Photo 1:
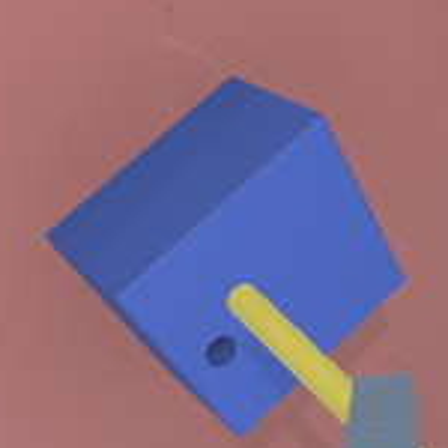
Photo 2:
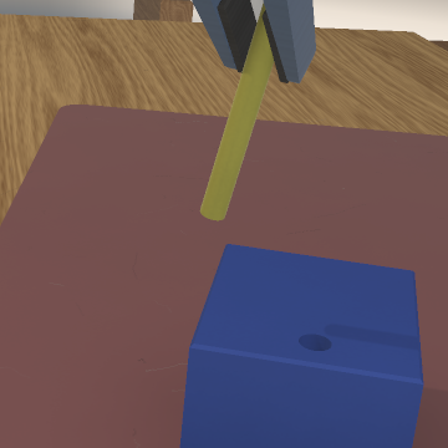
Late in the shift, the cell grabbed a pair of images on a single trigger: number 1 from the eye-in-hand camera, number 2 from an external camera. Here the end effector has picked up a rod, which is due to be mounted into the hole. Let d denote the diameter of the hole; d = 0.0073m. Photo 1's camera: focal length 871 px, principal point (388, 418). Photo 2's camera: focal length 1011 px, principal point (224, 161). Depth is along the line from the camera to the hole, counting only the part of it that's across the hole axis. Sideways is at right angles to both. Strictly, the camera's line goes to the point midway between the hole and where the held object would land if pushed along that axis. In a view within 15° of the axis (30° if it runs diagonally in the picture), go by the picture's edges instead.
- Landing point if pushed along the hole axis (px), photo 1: (175, 249)
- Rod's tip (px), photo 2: (212, 213)
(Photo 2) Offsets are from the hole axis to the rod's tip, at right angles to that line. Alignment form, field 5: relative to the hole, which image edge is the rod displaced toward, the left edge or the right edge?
Left edge
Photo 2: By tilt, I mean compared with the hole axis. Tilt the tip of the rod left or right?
Right
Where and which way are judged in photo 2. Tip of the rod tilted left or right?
Left
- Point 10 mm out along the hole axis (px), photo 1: (245, 371)
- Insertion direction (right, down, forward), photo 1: [-0.62, -0.46, 0.63]
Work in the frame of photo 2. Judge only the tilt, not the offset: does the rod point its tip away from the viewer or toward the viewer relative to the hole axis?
Away
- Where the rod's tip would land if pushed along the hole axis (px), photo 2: (202, 312)
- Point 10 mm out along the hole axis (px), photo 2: (321, 301)
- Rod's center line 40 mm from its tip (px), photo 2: (264, 46)
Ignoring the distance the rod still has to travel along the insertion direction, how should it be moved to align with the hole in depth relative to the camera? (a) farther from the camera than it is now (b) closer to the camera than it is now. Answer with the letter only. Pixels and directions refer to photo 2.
b
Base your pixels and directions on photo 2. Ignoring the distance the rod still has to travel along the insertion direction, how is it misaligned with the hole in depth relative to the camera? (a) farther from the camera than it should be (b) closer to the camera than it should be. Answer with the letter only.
a
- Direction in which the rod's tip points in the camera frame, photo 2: [-0.27, 0.87, 0.41]
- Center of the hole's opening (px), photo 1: (221, 351)
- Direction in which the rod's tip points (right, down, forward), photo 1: [-0.63, -0.60, 0.49]
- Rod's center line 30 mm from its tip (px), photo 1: (345, 399)
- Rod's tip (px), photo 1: (241, 297)
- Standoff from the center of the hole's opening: 24.5 mm
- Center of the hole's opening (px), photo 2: (315, 342)
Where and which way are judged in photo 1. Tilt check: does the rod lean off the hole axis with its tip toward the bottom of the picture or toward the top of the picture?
Up
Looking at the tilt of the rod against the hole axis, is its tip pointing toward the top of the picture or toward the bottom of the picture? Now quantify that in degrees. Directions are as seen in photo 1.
Up, 6 degrees
